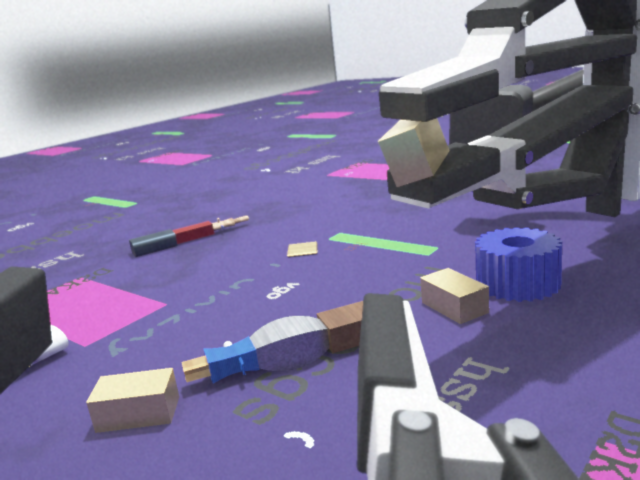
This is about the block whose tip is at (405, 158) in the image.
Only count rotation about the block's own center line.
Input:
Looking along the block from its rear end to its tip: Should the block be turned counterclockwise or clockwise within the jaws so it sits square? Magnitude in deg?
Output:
17° counterclockwise
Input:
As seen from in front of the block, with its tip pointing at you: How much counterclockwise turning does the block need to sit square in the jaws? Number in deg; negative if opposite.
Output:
-17
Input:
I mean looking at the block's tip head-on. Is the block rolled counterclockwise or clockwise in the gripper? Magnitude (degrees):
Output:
17° counterclockwise
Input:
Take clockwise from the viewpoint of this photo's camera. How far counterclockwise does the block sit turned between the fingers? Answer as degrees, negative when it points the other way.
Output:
17
